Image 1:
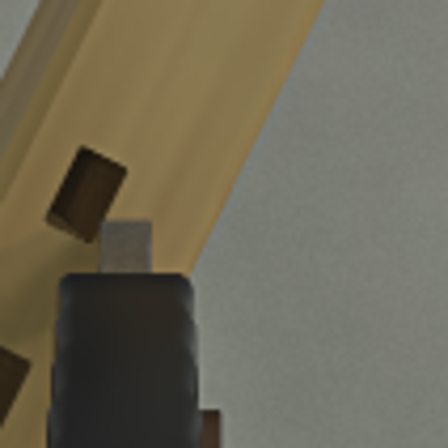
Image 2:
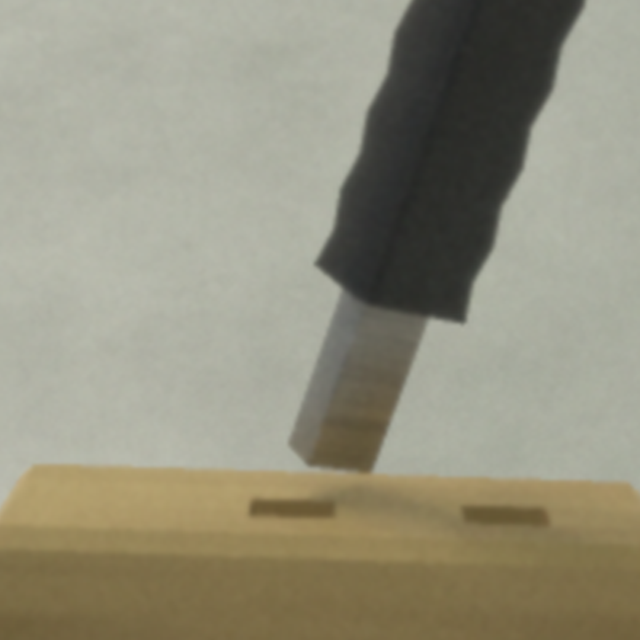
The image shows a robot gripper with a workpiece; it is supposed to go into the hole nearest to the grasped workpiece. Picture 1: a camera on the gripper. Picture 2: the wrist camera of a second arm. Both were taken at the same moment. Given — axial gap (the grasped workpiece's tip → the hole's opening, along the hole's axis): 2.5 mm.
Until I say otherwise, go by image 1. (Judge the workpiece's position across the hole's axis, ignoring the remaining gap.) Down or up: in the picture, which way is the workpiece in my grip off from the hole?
down

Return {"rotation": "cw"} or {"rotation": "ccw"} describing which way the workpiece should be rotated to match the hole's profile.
{"rotation": "cw"}

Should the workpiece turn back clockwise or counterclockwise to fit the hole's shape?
clockwise

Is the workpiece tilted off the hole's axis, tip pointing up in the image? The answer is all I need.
Yes

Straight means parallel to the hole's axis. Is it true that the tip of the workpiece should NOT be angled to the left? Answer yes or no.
no
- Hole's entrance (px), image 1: [86, 195]
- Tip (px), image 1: [125, 256]
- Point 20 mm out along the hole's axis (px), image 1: [136, 236]
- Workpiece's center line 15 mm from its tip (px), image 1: [124, 347]
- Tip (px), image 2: [329, 459]
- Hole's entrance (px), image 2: [292, 508]
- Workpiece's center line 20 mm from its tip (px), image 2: [417, 214]
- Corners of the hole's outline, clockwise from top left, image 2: [251, 498], [335, 500], [334, 519], [248, 516]
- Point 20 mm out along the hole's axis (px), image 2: [299, 239]
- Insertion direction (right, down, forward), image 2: [-0.03, 0.98, 0.21]
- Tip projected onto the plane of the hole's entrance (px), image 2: [328, 491]
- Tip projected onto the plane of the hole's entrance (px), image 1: [119, 251]

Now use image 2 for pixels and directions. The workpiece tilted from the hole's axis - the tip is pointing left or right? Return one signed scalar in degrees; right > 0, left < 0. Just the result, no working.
-17.0

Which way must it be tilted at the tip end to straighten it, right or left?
right
